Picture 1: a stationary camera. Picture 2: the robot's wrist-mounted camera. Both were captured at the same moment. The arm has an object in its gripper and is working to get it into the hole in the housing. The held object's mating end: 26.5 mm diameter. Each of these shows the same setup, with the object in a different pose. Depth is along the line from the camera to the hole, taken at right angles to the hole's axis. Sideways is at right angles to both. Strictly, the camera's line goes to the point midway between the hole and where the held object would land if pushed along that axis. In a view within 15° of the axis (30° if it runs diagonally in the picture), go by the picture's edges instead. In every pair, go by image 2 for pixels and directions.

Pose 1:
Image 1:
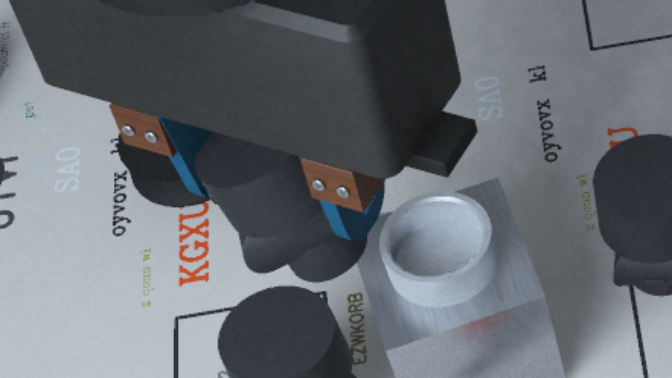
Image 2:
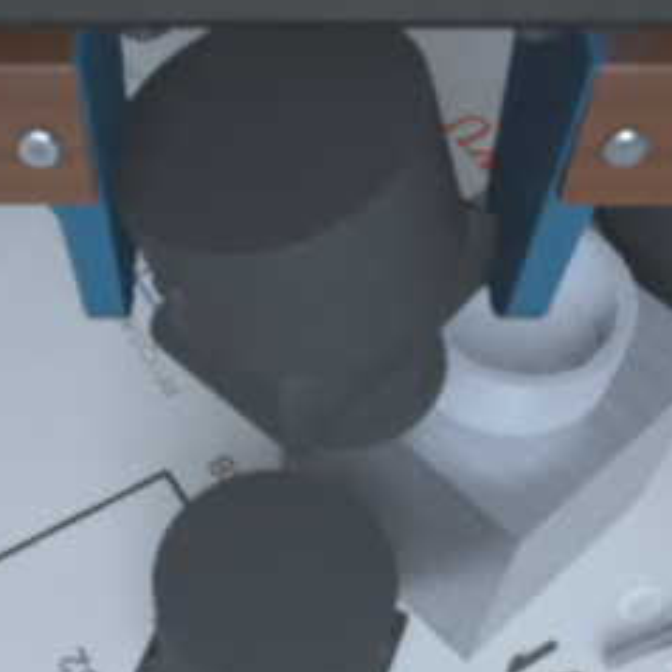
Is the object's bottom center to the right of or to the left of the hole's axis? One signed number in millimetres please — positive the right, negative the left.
-21
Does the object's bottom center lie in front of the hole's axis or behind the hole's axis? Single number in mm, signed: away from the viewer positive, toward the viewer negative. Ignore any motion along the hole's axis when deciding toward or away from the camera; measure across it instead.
-25
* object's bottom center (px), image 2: (359, 377)
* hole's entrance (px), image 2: (522, 292)
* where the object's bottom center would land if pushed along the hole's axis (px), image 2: (358, 391)

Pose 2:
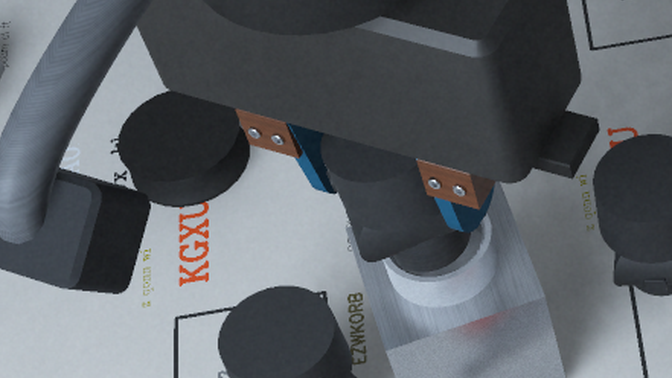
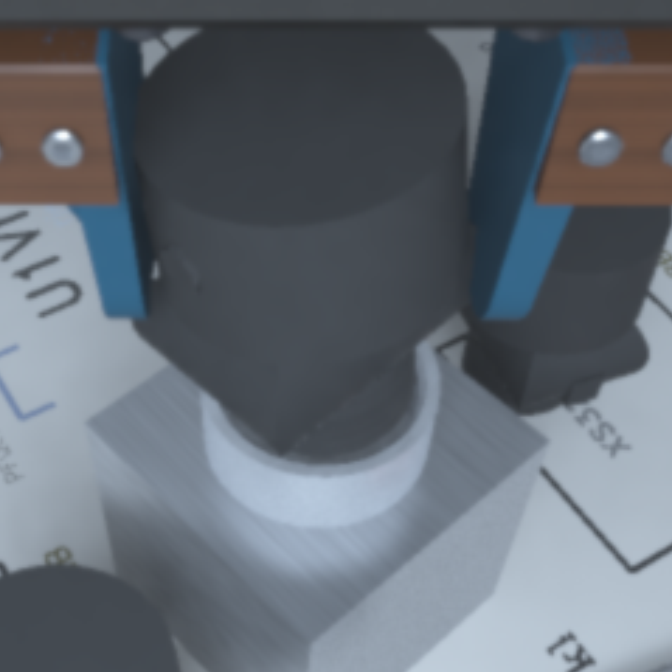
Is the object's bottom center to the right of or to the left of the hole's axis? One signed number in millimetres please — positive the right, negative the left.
+1
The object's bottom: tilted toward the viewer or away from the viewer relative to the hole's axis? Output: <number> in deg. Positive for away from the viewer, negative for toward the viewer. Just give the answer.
+1
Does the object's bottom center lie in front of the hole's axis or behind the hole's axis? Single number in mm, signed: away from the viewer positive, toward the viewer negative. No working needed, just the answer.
-3
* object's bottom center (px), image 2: (325, 387)
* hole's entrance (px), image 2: (320, 377)
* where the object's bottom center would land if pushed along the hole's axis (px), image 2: (324, 393)

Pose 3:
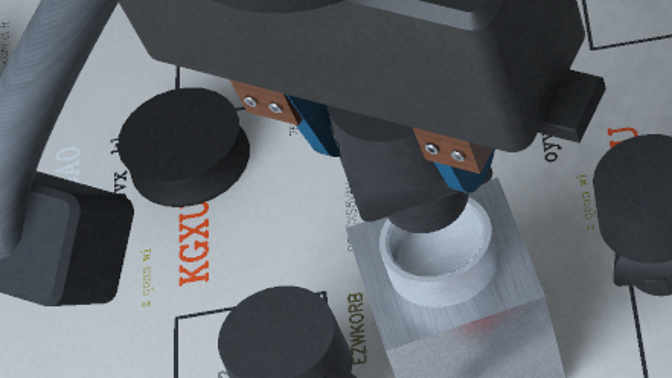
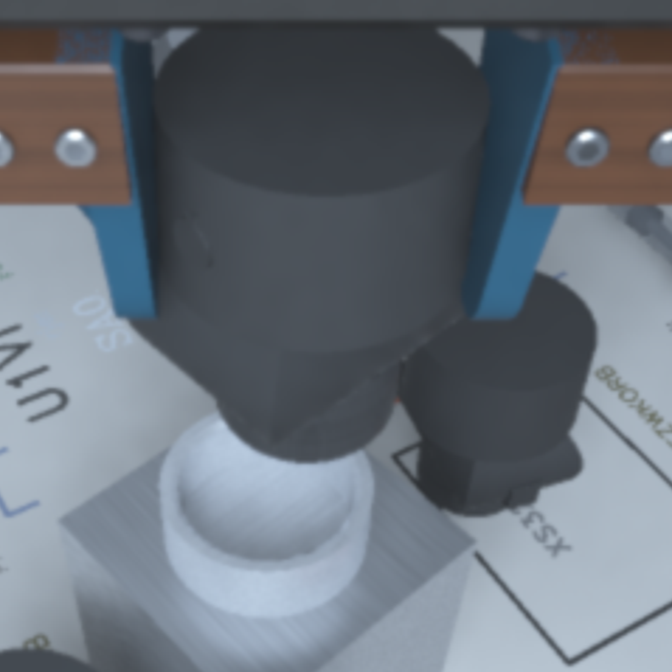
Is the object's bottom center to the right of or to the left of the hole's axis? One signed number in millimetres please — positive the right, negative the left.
+6
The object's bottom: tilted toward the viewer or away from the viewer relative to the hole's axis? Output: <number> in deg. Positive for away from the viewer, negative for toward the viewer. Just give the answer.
0
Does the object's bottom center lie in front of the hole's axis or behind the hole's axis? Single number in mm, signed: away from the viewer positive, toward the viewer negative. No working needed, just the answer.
-5
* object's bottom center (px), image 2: (305, 397)
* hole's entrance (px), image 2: (266, 482)
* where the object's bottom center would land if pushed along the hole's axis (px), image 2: (299, 507)

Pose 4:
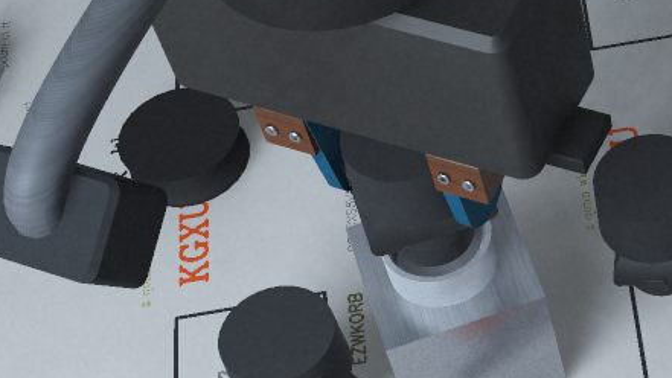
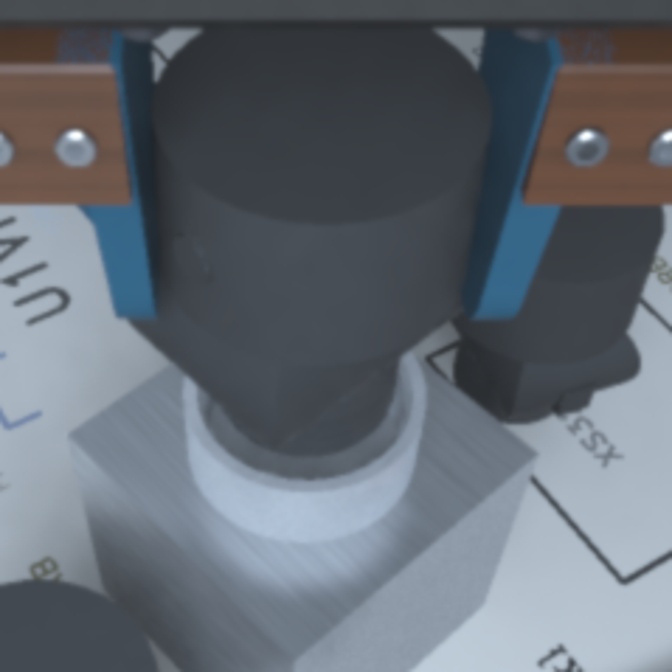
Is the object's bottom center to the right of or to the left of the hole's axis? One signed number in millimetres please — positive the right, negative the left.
0
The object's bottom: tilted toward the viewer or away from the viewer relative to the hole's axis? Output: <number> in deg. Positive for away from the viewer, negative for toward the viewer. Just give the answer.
0
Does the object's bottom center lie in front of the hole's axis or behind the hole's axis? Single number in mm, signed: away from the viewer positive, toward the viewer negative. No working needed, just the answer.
0
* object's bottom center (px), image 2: (304, 387)
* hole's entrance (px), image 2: (304, 390)
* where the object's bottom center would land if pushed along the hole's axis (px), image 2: (304, 390)

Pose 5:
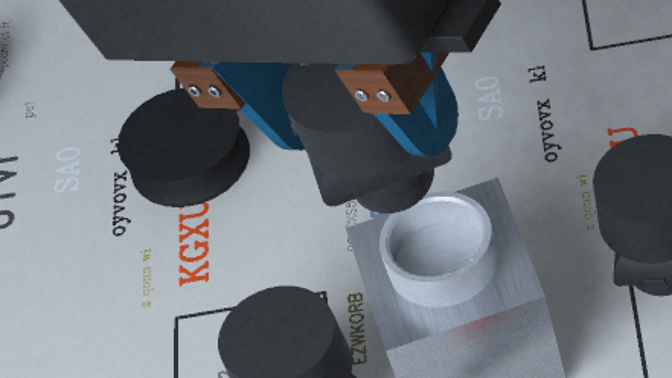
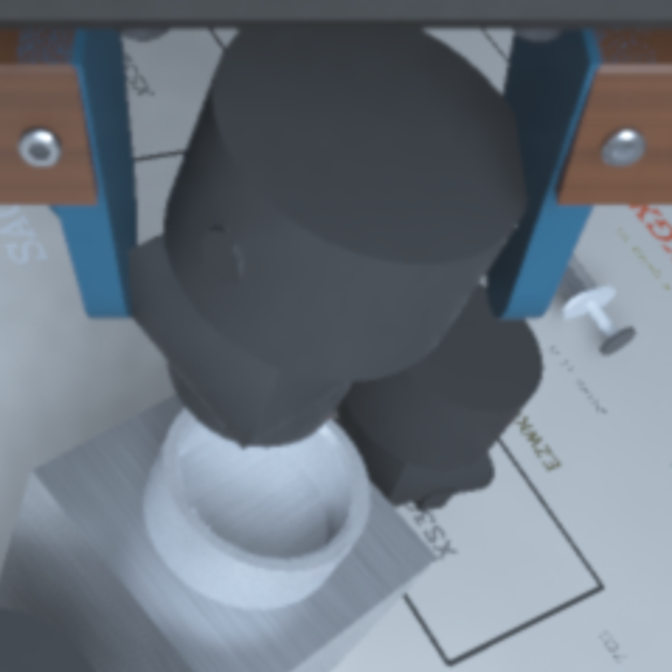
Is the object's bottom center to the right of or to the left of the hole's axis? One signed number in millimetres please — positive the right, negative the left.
-10
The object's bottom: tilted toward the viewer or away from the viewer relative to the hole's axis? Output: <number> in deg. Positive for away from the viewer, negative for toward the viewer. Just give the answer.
+5
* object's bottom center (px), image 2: (252, 373)
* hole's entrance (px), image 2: (269, 474)
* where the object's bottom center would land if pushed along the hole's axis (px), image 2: (209, 456)

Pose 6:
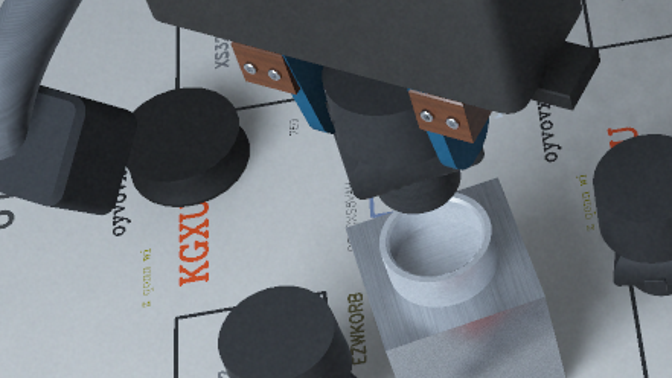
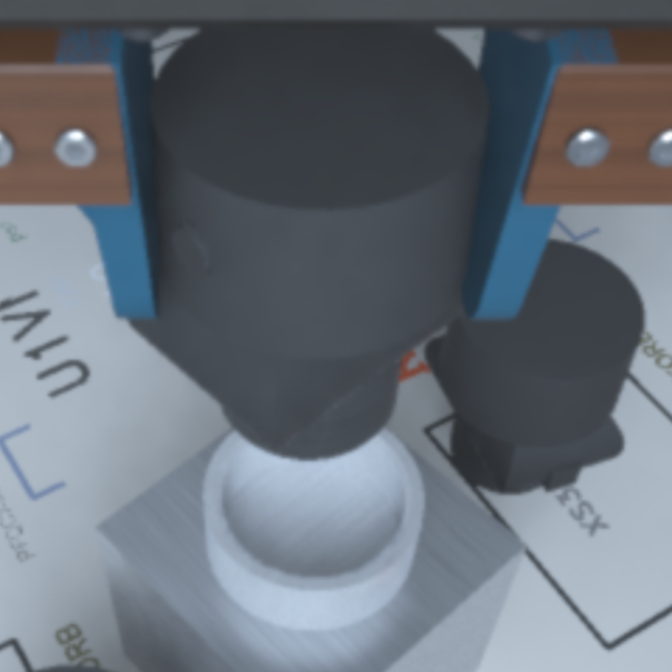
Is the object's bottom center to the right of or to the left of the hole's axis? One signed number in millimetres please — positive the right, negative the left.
-2
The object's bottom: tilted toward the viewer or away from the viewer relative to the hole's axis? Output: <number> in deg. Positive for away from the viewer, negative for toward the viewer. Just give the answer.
-2
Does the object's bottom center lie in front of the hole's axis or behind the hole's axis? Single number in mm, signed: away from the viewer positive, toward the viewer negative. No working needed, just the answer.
+2
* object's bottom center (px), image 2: (306, 392)
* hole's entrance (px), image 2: (313, 492)
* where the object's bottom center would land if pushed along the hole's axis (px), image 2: (301, 479)
